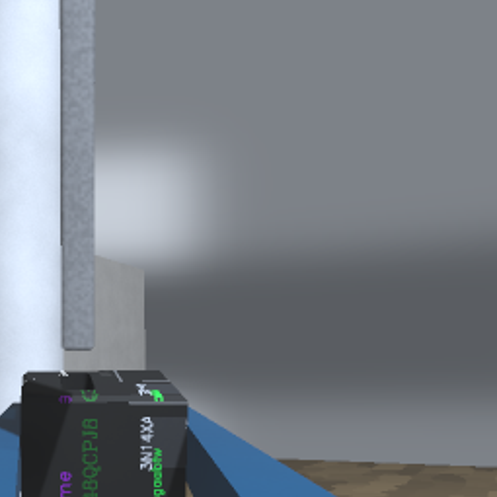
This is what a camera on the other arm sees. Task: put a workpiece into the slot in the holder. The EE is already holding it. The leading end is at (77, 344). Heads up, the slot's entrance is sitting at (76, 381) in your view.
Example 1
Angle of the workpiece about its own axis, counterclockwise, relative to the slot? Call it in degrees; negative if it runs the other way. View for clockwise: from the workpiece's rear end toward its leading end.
-3

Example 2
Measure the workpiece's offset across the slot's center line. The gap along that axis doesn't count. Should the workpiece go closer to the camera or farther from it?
Farther

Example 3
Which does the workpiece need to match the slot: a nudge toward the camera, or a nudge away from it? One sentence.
It needs a nudge away from the camera.

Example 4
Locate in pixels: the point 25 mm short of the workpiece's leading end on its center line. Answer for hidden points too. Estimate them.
(77, 209)

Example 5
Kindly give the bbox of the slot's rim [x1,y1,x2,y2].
[59, 373, 95, 390]

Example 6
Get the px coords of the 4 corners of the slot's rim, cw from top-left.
(59, 373), (89, 373), (95, 389), (61, 390)

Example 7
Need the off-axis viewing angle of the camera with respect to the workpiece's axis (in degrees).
82°

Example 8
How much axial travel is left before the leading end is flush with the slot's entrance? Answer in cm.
1.3 cm

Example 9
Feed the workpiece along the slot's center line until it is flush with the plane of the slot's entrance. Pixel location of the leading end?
(77, 408)

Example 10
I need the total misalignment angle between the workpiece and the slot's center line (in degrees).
0°
